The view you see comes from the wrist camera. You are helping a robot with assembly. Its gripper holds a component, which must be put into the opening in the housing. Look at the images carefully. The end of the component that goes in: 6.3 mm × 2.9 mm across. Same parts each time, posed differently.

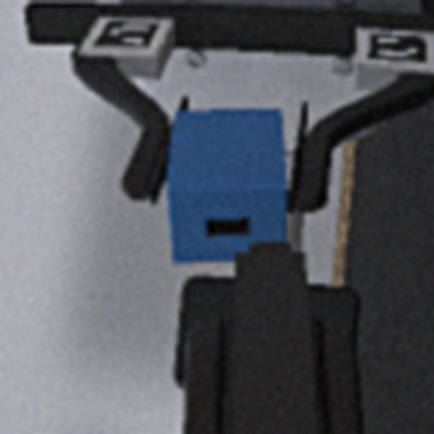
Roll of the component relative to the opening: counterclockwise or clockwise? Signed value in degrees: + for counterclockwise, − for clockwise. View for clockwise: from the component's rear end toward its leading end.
0
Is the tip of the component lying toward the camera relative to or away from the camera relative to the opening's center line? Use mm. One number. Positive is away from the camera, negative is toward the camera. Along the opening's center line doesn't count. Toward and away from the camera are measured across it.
-1.6
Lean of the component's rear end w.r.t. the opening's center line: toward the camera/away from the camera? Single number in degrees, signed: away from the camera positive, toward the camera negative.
2
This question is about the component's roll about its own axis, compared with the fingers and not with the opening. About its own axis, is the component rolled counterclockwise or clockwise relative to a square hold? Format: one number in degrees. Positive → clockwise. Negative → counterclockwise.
0
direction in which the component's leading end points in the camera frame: [0.00, -0.63, 0.78]

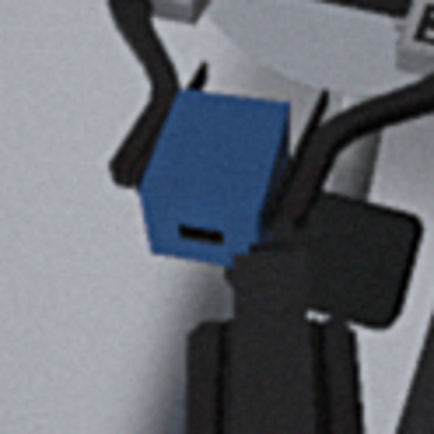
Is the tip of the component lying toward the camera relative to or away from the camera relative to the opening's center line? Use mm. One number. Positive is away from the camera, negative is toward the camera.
-3.1
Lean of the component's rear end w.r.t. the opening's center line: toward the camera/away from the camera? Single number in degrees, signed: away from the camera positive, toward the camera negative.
-14
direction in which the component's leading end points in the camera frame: [0.00, -0.63, 0.78]

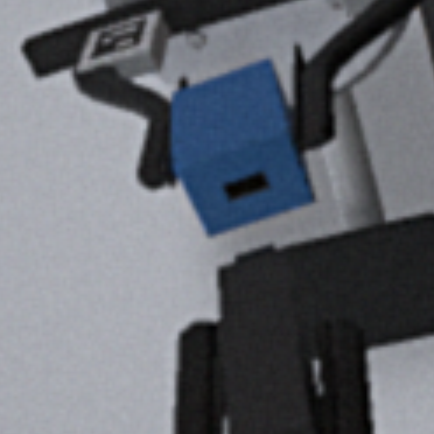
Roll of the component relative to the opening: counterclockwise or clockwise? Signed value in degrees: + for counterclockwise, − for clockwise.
-1
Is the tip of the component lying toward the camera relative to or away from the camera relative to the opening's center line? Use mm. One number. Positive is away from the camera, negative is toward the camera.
5.0
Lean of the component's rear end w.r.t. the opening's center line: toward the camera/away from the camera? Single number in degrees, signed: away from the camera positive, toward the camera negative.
-2
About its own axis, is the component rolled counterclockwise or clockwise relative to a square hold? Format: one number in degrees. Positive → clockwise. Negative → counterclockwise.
-18
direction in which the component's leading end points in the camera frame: [-0.07, -0.57, 0.82]

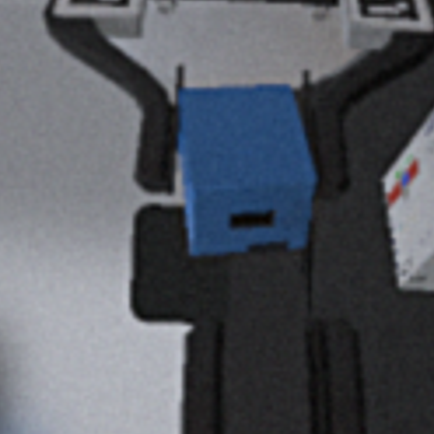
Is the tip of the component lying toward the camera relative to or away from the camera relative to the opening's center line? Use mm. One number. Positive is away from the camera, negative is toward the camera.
0.4
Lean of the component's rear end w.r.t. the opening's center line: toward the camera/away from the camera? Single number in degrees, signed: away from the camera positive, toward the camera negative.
-8
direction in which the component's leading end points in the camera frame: [0.00, -0.63, 0.78]

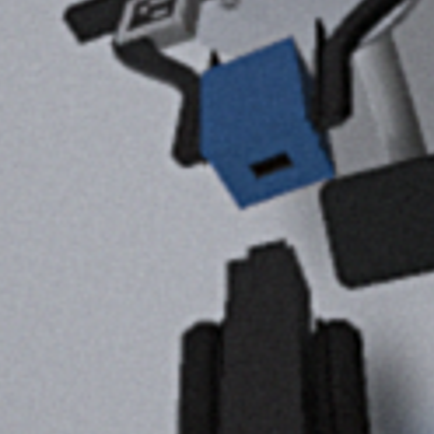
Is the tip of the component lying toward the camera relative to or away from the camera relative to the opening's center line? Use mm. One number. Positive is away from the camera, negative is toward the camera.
-2.9
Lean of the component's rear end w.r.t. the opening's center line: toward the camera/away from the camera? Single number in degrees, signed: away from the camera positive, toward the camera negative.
-5
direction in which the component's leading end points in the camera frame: [0.00, -0.63, 0.78]
